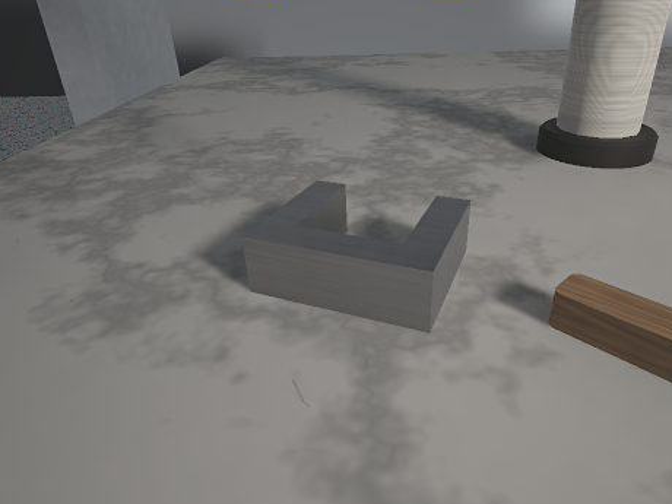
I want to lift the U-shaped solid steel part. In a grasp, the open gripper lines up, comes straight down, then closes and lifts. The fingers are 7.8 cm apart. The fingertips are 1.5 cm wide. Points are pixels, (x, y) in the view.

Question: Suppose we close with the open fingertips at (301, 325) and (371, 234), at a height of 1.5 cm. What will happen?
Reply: It's held firmly, and lifts cleanly.
